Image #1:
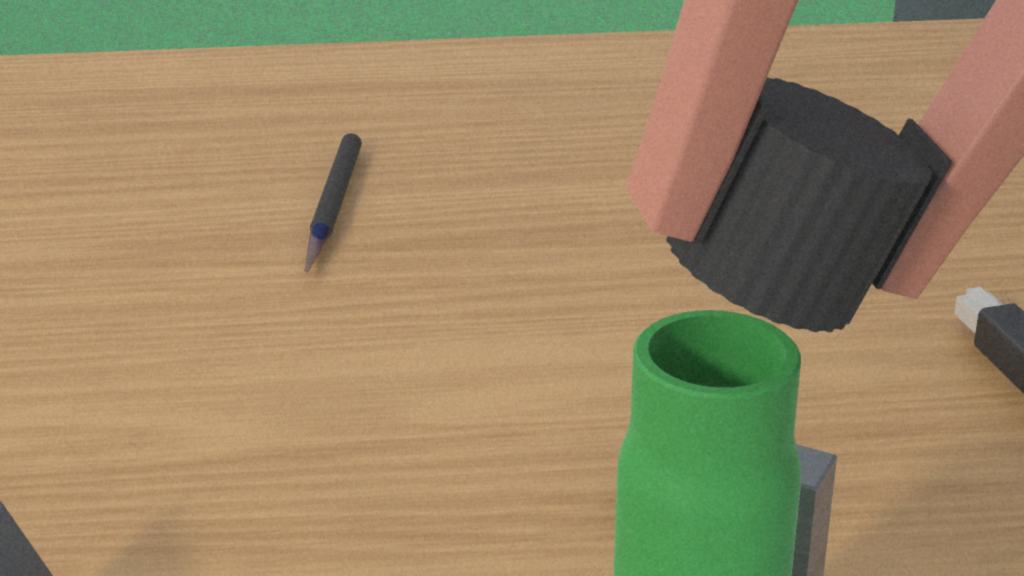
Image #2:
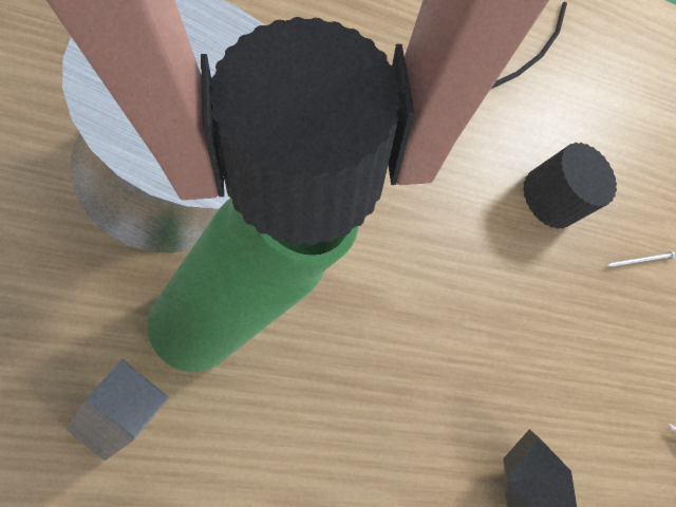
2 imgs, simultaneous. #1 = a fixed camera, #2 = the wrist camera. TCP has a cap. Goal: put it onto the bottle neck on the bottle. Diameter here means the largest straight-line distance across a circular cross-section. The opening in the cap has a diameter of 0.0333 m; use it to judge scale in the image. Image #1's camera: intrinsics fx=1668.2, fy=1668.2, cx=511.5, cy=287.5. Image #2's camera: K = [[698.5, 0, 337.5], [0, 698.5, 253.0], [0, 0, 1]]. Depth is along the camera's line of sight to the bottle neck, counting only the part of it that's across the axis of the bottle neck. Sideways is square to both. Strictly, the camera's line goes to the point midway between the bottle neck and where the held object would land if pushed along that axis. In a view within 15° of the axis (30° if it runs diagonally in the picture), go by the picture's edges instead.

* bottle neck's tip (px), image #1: (716, 350)
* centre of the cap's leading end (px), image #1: (759, 273)
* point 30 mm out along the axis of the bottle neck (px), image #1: (726, 206)
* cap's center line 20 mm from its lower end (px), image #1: (807, 180)
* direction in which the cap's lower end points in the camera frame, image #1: [-0.37, 0.82, 0.43]
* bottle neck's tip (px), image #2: (305, 208)
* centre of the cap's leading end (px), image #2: (304, 172)
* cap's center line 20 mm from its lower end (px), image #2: (305, 123)
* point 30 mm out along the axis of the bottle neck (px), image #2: (356, 153)
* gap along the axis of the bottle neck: 16.3 mm
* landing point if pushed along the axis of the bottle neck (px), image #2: (280, 201)
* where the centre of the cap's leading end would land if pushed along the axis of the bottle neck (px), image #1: (752, 349)
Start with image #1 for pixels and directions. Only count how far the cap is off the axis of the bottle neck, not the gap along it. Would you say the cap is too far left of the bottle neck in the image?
No
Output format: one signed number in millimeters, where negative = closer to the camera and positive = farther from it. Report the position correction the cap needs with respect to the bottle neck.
-1.4
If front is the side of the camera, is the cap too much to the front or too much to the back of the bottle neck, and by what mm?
Too much to the back, 1.4 mm.
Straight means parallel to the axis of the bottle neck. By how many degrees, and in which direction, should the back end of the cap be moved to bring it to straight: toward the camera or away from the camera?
6°, toward the camera
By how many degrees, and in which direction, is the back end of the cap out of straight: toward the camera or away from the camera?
6°, away from the camera
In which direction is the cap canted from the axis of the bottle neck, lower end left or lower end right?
left
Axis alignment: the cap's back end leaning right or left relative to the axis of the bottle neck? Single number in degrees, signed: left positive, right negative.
-21
